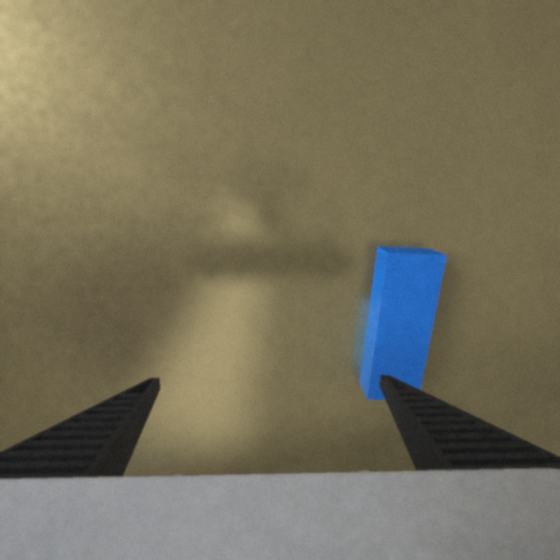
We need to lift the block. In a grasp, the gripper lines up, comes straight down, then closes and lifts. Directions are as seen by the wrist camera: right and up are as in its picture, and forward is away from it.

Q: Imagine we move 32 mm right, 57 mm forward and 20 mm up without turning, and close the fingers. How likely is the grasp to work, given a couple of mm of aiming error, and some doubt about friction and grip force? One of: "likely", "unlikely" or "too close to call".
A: unlikely

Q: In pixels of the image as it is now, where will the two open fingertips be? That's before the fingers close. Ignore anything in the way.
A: [261, 309] and [408, 308]

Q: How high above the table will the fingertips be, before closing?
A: 6 mm

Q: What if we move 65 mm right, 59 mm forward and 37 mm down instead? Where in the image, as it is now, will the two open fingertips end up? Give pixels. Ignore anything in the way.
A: [324, 418] and [469, 416]

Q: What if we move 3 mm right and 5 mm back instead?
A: [164, 387] and [394, 385]
